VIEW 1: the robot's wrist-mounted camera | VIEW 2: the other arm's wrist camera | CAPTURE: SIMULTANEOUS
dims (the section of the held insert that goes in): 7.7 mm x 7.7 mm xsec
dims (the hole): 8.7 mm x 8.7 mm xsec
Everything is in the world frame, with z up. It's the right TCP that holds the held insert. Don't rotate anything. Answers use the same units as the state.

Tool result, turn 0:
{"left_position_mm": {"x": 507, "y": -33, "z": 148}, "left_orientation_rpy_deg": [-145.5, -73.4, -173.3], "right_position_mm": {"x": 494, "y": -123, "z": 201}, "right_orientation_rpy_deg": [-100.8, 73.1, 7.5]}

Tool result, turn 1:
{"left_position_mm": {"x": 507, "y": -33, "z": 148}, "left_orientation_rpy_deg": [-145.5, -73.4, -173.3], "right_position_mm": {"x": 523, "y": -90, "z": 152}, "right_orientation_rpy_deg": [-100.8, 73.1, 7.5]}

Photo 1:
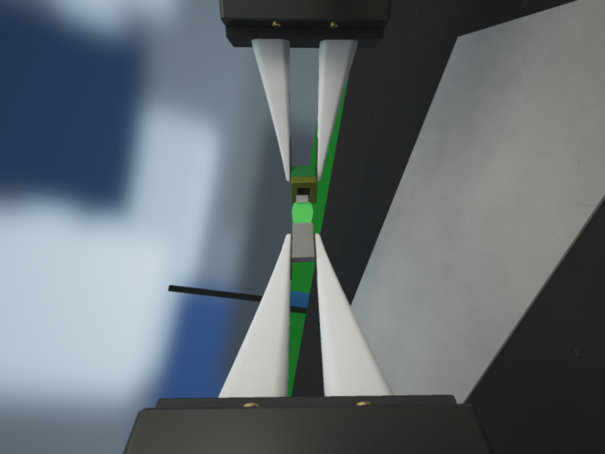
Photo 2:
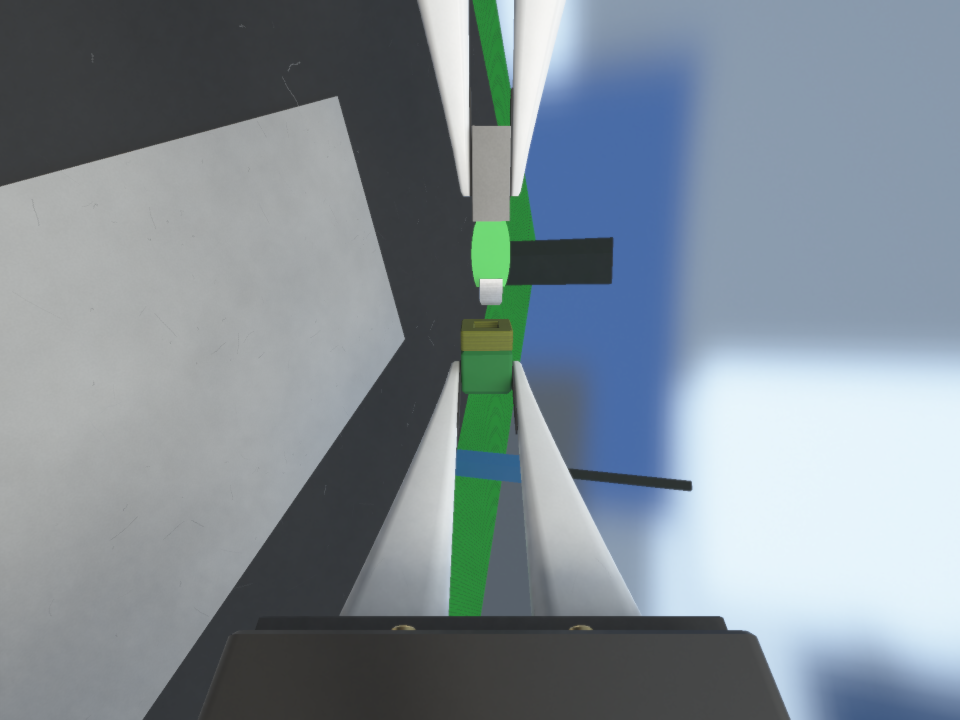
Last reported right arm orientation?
[-100.8, 73.1, 7.5]
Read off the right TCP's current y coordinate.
-90
